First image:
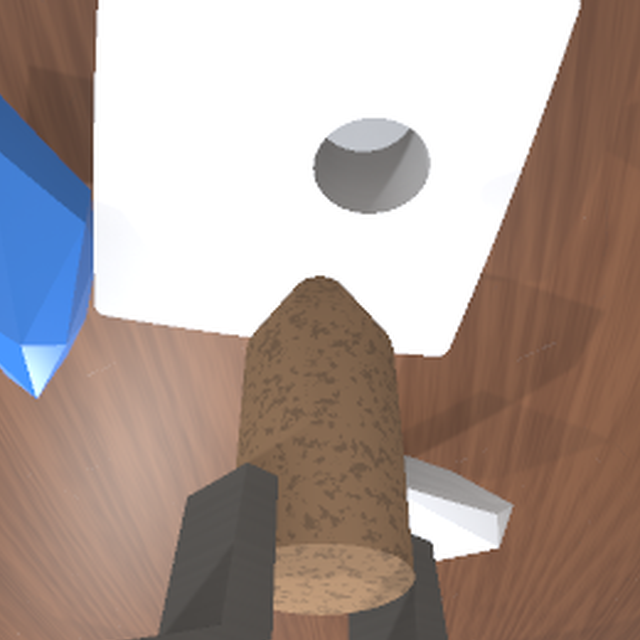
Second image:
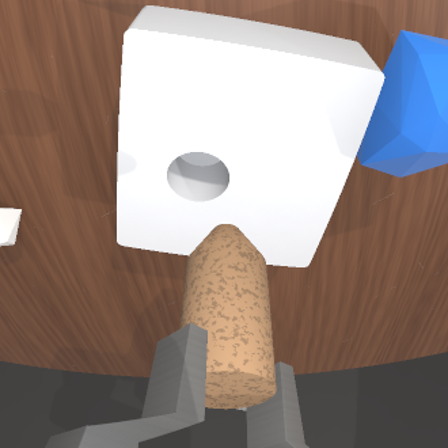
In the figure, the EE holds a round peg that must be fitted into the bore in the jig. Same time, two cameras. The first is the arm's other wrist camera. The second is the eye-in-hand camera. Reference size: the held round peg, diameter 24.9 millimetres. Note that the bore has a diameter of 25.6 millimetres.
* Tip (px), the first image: (319, 295)
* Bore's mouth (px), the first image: (372, 167)
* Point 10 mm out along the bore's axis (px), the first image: (375, 195)
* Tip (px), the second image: (226, 234)
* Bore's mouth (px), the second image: (198, 177)
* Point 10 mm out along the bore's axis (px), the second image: (196, 193)
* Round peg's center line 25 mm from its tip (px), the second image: (225, 294)
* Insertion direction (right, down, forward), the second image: [0.00, -0.52, 0.85]
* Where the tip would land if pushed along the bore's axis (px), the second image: (226, 170)
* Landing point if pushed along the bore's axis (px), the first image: (318, 181)

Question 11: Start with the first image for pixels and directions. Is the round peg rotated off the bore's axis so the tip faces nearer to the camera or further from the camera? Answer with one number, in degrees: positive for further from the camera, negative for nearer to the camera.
0

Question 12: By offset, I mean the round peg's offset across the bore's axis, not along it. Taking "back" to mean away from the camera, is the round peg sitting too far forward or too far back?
too far back

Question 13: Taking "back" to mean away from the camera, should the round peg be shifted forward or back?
forward
